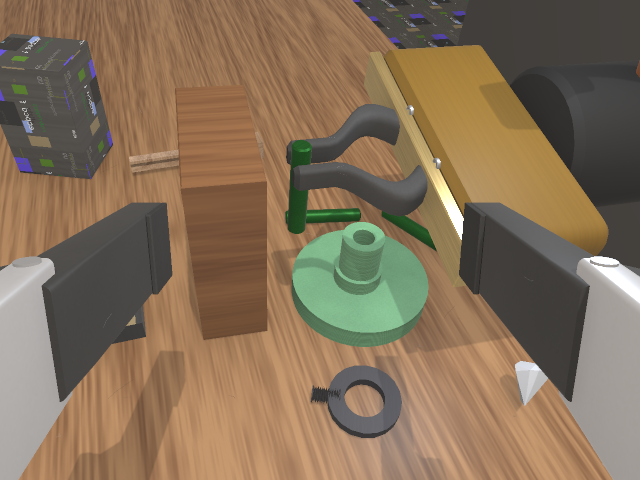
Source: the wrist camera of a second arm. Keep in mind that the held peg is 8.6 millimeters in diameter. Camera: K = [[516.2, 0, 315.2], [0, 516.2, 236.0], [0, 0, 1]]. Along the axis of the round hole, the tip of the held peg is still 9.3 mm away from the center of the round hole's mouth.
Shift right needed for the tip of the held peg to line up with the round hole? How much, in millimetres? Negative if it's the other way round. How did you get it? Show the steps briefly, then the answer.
Tip at (296, 229), round hole at (364, 236)
Gap along the axis ≈ 9.3 mm
Pushed straight in, it lands at (295, 242)
Its miss has a component of 67.3 px left
Scale that way ≈ 2.02 px/mm
Offset = 67.3 / 2.02 = 33.3 mm
=> 33.3

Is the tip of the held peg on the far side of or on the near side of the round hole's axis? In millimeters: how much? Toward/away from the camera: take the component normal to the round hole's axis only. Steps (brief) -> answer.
Tip at (296, 229), round hole at (364, 236)
Gap along the axis ≈ 9.3 mm
Pushed straight in, it lands at (295, 242)
Its miss has a component of 14.4 px to the near side
Scale that way ≈ 1.41 px/mm
Offset = 14.4 / 1.41 = 10.2 mm
=> Near side, 10.2 mm

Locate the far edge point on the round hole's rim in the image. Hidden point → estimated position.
(364, 228)

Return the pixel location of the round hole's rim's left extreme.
(353, 235)

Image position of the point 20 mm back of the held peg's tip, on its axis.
(298, 196)

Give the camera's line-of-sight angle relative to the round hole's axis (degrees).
47°

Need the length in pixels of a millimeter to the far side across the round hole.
1.4

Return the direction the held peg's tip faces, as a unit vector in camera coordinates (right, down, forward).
[-0.07, 0.73, 0.68]

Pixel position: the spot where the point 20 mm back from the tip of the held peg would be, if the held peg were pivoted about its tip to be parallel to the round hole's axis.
(297, 196)
